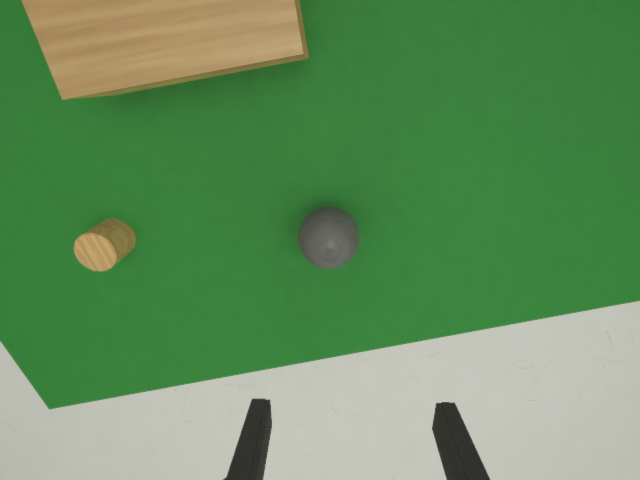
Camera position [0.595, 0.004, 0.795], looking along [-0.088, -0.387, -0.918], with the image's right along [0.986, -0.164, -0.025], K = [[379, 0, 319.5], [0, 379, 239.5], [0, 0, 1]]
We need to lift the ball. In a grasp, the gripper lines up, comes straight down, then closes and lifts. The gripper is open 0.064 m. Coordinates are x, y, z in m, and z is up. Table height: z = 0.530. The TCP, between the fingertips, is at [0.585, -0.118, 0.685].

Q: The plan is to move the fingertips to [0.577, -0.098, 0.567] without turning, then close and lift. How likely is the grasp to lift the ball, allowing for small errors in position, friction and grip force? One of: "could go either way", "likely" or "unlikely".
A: unlikely

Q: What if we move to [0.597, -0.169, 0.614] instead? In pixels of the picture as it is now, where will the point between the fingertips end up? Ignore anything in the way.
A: [376, 377]

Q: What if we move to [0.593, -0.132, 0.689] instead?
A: [377, 446]
